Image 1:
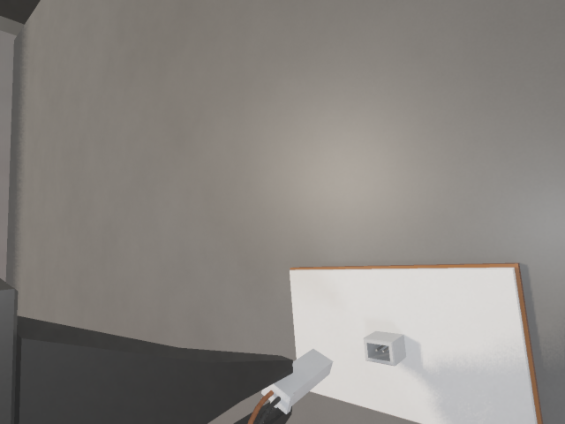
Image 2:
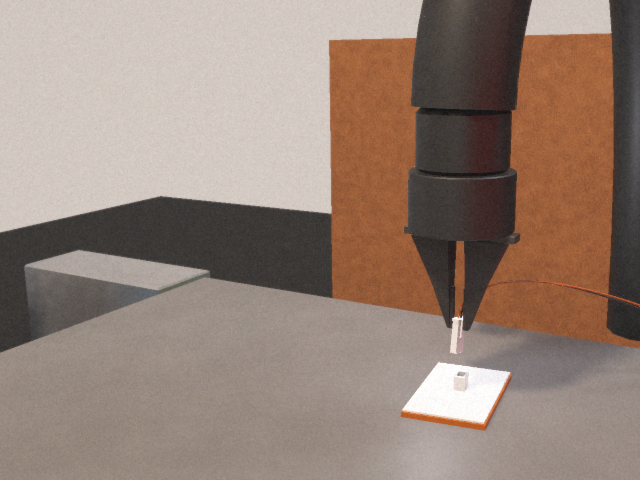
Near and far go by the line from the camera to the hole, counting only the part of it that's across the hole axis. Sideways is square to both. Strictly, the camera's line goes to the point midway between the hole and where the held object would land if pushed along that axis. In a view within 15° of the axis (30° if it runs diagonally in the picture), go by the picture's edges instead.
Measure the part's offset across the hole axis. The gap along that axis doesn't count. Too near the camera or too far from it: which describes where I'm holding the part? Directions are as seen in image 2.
Too near the camera.

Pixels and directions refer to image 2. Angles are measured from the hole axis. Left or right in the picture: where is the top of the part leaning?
Right

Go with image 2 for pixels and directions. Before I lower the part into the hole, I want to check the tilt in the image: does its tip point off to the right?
No

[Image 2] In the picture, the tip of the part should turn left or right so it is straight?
right

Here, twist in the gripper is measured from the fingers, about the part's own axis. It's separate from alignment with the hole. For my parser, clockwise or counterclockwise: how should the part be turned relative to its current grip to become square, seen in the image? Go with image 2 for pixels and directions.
counterclockwise

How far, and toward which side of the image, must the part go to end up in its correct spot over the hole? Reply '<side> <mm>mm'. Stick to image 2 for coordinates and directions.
right 4mm

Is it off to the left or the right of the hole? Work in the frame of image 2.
left

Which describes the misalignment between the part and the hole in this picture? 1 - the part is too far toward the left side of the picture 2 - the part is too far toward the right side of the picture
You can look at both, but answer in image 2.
1

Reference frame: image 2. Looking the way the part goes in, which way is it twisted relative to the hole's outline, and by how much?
Clockwise, 24°

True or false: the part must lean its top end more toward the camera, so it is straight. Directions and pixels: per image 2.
True
